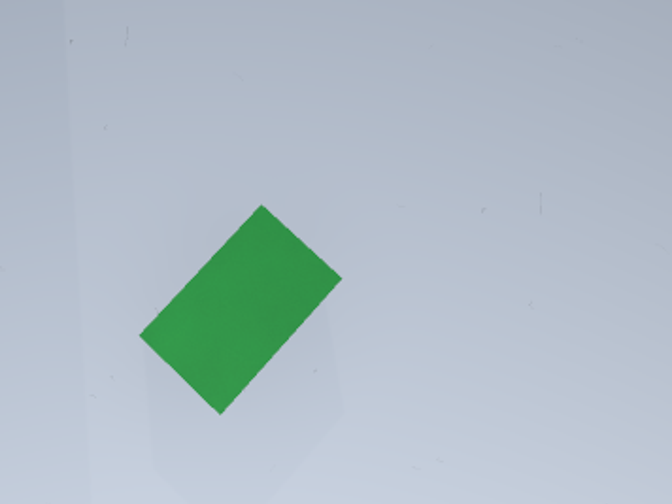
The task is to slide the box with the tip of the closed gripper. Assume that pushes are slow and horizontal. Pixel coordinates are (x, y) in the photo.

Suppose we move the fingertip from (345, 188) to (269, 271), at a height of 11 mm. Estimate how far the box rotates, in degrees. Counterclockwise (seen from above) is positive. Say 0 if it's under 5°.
0
